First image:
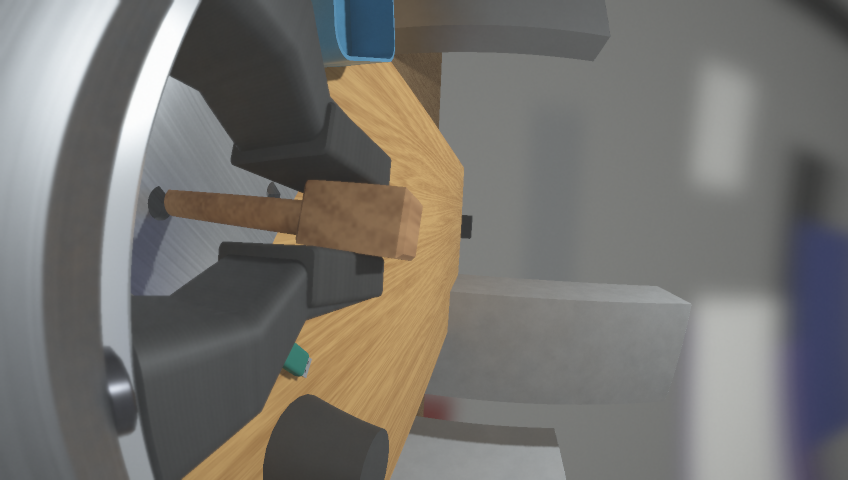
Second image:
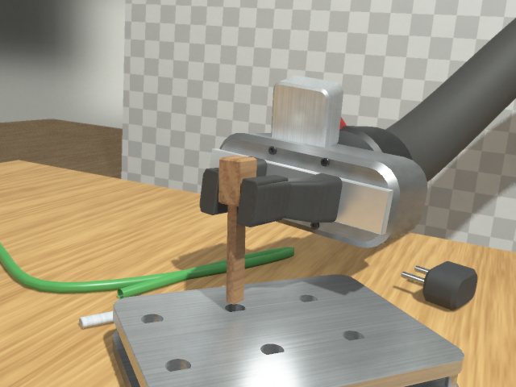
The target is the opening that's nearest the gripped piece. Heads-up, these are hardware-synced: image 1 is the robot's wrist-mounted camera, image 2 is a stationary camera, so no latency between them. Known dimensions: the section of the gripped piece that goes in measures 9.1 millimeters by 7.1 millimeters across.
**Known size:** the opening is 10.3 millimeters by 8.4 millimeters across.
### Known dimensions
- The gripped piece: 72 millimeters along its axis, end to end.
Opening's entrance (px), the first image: (161, 203)
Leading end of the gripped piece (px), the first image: (176, 200)
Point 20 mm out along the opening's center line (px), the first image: (200, 203)
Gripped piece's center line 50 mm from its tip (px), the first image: (314, 216)
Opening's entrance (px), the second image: (235, 308)
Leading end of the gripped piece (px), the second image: (235, 300)
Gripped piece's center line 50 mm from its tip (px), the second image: (237, 202)
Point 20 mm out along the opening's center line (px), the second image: (238, 270)
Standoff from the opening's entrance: 5.1 mm
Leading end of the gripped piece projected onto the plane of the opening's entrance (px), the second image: (234, 310)
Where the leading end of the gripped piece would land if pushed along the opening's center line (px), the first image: (166, 200)

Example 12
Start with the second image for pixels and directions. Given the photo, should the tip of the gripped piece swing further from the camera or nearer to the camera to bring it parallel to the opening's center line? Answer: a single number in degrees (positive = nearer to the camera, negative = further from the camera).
-2

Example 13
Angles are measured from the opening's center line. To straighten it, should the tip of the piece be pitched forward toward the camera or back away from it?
The tip should be pitched back away from the camera.

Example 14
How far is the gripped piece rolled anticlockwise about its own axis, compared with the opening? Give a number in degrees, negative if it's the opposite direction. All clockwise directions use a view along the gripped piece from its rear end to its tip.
30

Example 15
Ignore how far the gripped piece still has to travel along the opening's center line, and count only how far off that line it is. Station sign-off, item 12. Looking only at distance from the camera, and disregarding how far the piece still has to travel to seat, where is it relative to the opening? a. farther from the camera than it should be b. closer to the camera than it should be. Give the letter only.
b

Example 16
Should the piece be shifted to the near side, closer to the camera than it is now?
No

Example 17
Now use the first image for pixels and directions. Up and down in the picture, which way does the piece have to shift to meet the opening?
Down

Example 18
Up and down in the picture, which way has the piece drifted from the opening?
Up
